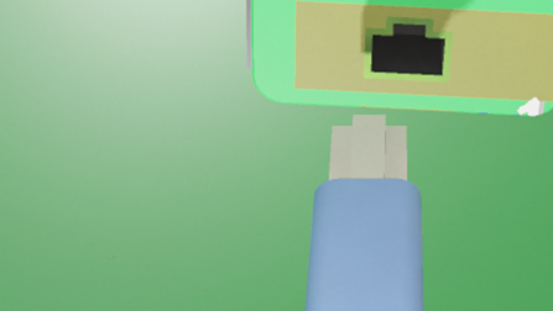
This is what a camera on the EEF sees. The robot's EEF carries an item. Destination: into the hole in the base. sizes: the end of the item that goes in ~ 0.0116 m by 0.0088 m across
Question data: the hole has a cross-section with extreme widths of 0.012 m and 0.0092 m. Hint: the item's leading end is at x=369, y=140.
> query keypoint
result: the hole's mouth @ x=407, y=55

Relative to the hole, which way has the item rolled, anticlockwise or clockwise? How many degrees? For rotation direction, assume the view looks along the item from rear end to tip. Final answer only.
anticlockwise, 3 degrees
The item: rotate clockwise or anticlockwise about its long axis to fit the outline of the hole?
clockwise
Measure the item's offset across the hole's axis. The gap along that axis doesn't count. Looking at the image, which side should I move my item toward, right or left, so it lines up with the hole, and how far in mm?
Right, 6 mm
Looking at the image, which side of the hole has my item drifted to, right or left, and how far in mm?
Left, 6 mm
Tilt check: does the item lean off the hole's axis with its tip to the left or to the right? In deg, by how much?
left, 1 degree
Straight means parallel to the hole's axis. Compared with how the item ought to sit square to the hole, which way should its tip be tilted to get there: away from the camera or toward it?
Away from the camera
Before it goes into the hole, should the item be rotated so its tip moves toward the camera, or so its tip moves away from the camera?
It should be rotated so its tip moves away from the camera.
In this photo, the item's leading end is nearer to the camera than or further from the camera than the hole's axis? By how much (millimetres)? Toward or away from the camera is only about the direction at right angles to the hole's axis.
further, 8 mm
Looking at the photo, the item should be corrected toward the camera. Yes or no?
Yes
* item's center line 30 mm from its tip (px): x=365, y=281
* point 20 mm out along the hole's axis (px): x=407, y=115
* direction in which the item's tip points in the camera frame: [-0.01, -0.66, 0.75]
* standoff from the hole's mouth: 14 mm
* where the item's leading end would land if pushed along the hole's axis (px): x=372, y=98
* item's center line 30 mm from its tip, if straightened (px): x=363, y=253
